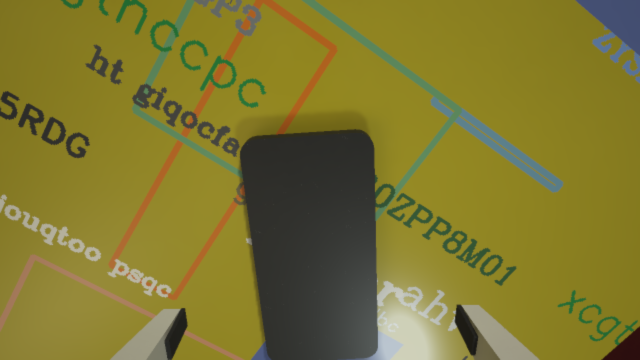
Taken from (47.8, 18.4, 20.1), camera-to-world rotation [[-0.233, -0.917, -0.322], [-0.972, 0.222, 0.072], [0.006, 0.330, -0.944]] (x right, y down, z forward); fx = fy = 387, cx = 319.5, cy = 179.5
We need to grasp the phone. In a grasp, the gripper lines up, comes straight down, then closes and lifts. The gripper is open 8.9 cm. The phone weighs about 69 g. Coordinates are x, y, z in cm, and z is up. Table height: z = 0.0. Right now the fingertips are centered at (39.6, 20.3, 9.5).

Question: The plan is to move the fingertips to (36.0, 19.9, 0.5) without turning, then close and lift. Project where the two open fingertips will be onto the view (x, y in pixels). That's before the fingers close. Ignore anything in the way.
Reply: (264, 261) and (417, 259)

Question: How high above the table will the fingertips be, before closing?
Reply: 0.5 cm

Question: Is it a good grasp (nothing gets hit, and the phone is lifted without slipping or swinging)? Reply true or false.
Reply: false

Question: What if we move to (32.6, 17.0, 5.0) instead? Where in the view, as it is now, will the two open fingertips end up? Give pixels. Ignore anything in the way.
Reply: (328, 356) and (509, 354)

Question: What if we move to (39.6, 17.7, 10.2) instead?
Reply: (259, 315) and (546, 311)

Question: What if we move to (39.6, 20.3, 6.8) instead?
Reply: (208, 271) and (432, 268)

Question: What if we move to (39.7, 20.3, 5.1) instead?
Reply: (218, 248) and (421, 246)

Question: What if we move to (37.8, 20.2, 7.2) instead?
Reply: (223, 314) and (445, 311)
